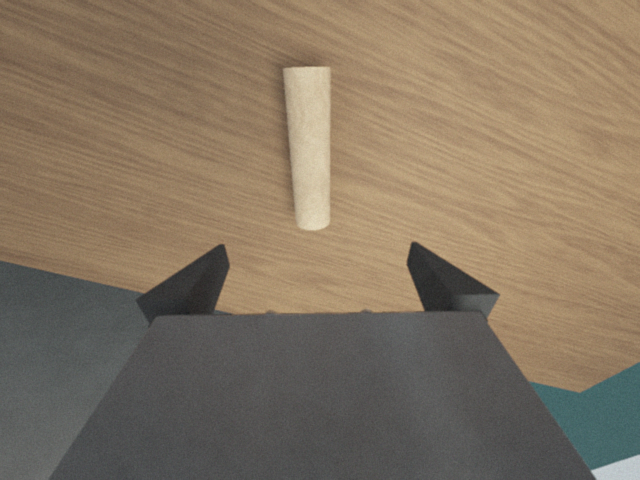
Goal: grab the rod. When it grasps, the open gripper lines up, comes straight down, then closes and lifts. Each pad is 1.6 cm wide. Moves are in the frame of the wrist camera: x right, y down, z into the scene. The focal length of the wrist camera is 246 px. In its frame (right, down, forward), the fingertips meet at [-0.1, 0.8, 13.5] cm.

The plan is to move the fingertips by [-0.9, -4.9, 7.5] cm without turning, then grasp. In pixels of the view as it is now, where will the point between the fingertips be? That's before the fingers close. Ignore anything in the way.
[308, 191]

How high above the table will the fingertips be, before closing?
4.7 cm

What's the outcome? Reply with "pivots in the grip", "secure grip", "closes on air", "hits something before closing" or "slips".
closes on air

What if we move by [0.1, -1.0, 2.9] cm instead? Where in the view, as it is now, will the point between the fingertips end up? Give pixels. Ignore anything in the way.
[319, 236]

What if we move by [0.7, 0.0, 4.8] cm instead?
[328, 250]

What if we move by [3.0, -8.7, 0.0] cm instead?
[373, 95]

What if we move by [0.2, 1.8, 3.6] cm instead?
[321, 276]

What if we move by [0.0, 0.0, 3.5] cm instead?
[318, 250]

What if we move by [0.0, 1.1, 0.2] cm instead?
[318, 273]

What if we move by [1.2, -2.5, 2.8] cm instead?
[336, 213]

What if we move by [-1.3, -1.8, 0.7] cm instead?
[295, 221]
